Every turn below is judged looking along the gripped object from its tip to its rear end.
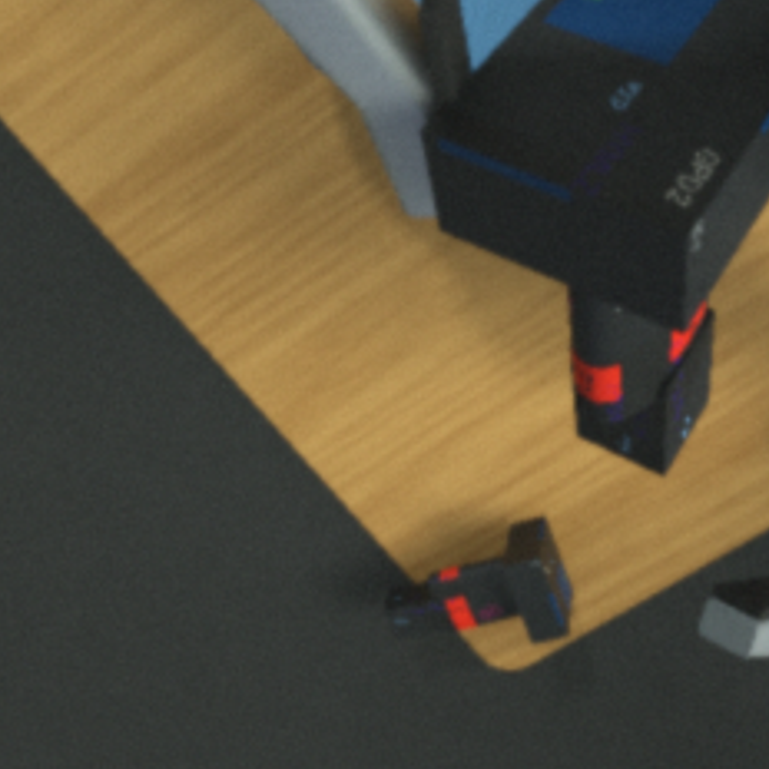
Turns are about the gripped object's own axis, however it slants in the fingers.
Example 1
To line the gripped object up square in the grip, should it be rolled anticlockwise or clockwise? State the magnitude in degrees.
Clockwise, 28°

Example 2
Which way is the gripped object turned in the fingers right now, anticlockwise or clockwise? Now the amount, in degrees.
Anticlockwise, 28°
